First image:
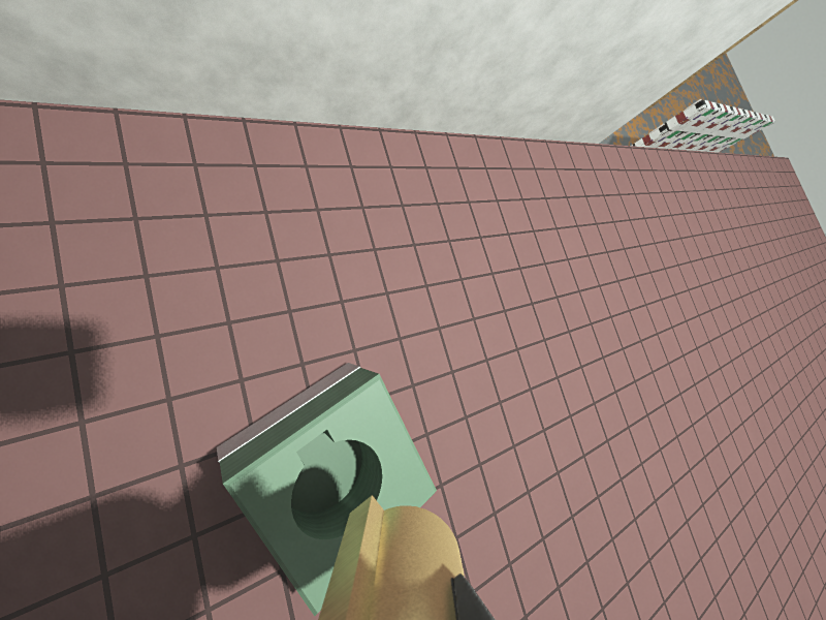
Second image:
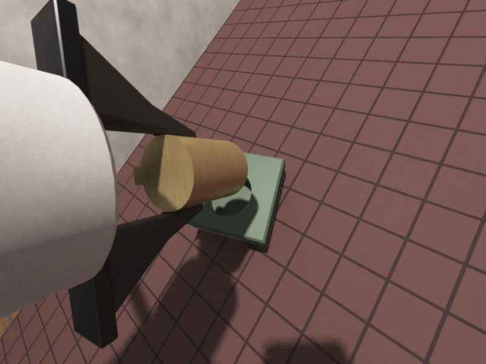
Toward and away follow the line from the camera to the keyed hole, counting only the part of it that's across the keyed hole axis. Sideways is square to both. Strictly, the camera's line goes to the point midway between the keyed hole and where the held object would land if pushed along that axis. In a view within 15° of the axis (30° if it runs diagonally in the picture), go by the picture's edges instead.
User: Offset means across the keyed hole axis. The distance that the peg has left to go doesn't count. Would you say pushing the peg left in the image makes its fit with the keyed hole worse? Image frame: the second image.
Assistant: No
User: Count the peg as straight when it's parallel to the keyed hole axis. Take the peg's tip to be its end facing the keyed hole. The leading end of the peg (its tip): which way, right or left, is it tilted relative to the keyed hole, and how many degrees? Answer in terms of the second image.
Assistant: Right, 21°
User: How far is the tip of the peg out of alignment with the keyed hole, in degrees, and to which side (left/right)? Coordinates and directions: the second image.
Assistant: 21 degrees, right
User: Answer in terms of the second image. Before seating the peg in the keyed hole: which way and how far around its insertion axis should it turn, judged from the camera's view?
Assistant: clockwise 11°
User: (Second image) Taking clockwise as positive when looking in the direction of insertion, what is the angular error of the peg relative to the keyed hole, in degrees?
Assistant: -11°
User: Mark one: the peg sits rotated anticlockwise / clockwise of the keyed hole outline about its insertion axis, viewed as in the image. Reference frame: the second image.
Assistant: anticlockwise
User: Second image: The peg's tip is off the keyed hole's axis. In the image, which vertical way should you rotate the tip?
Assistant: Down
